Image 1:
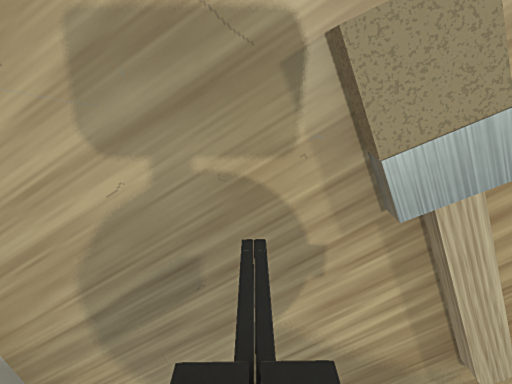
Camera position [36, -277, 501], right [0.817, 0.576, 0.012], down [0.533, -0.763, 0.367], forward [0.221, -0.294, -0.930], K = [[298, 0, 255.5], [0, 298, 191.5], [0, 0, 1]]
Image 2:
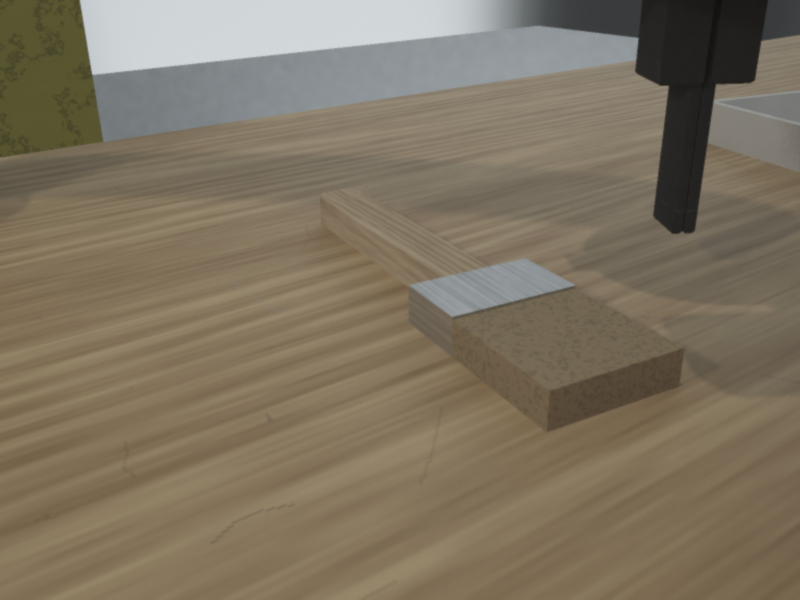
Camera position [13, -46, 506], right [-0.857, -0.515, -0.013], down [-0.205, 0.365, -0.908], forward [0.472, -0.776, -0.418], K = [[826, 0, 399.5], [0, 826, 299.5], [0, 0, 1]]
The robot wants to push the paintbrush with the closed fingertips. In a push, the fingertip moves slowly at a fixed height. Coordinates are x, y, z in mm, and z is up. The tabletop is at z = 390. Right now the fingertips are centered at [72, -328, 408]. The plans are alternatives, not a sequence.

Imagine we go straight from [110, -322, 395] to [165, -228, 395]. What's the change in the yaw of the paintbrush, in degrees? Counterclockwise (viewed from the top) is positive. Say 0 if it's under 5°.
46

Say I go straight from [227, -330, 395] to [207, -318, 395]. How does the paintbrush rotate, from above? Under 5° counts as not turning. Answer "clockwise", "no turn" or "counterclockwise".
no turn

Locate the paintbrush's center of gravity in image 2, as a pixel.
[468, 290]

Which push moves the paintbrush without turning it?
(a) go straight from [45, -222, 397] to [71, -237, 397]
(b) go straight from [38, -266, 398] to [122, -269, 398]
(a)

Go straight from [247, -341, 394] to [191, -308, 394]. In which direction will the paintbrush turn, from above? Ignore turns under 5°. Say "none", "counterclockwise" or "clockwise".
none

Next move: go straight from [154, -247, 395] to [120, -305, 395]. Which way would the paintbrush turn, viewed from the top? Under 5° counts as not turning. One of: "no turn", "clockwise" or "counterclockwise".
clockwise

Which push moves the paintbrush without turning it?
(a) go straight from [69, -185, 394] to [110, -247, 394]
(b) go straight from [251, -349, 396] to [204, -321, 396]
(b)
